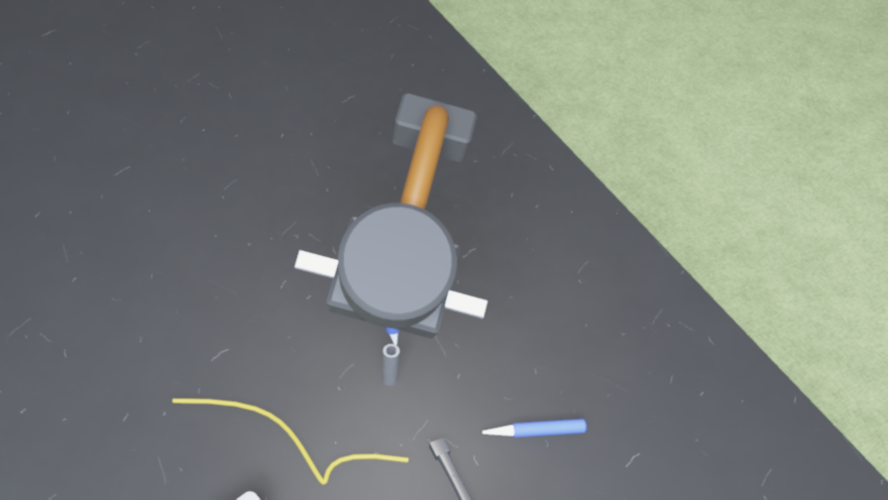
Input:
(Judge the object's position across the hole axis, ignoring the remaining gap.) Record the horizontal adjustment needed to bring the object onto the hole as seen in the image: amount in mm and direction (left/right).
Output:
2.8 mm left
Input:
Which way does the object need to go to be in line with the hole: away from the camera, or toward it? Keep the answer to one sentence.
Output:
It needs to go toward the camera.
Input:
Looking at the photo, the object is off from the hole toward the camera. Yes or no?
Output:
No
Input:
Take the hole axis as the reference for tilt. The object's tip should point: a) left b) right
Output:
a
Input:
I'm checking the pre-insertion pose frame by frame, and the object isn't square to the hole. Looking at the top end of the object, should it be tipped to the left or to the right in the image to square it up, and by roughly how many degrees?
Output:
To the right, about 6°
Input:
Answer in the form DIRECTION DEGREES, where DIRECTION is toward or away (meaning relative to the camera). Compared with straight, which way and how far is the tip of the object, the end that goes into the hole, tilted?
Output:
away 8
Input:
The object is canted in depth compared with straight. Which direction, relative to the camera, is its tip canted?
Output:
Away from the camera
